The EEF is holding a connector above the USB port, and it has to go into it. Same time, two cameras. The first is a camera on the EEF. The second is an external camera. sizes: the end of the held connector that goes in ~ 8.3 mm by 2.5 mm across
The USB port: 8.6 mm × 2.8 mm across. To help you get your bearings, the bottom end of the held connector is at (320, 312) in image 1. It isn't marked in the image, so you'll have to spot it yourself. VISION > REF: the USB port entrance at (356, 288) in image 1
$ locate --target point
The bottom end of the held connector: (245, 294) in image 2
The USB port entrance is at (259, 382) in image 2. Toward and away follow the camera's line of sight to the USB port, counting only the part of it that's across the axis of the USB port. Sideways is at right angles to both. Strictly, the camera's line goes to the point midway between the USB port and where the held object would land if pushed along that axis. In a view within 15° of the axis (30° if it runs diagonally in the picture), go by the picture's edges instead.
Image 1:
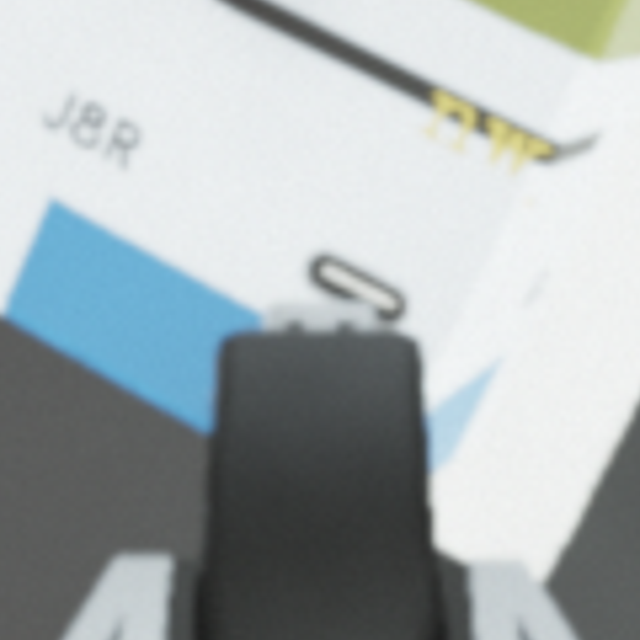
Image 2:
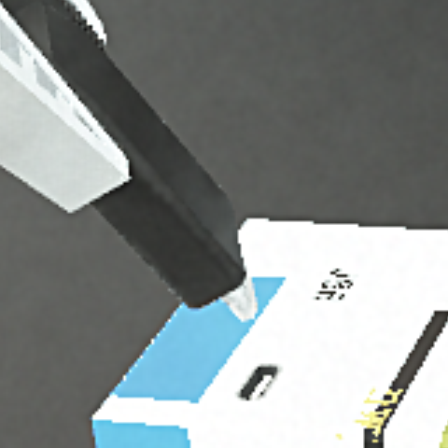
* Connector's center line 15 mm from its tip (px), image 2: (171, 210)
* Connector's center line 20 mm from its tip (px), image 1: (320, 490)
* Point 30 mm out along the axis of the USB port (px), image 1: (222, 346)
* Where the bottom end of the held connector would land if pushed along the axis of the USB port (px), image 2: (257, 385)
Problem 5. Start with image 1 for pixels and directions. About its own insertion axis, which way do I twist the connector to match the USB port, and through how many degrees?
Clockwise, through 21 degrees.
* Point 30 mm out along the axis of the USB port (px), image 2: (226, 131)
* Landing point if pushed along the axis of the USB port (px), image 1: (364, 292)
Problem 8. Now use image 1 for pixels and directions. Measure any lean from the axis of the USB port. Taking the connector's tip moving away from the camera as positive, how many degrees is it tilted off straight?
3°
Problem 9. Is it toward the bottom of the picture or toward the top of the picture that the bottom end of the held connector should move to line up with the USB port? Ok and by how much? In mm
Up, 0.5 mm
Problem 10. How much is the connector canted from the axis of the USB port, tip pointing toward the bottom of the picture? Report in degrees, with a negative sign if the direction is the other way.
-32
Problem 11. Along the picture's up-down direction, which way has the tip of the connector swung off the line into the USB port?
Upward
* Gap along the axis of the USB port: 11.3 mm
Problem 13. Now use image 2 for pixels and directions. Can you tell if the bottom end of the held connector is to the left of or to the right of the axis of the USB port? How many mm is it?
Left, 0.3 mm
